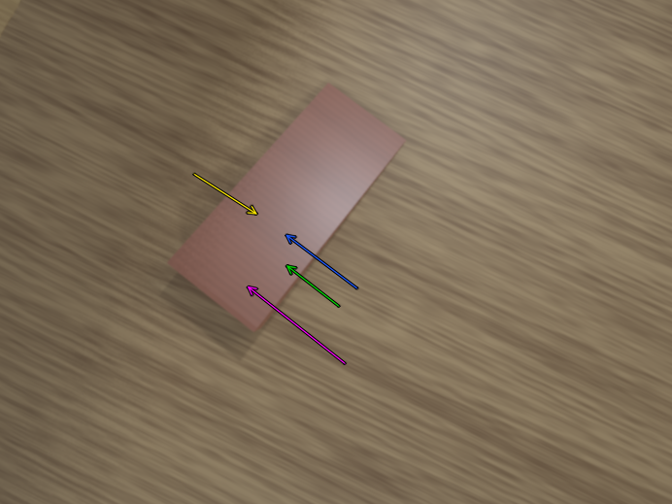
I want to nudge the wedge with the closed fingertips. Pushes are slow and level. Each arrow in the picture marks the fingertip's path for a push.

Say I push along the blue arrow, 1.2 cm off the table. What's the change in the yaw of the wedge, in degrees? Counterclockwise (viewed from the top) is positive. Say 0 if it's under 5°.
0
